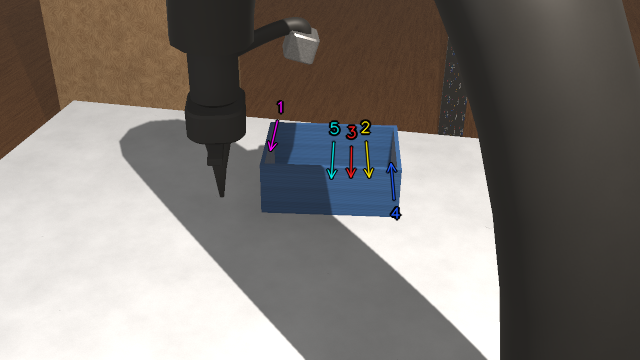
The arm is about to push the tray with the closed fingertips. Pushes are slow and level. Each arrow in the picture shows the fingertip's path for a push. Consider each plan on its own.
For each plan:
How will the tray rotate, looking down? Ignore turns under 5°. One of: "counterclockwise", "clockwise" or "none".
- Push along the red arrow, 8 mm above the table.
clockwise
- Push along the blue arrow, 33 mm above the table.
counterclockwise
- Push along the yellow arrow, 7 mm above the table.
clockwise
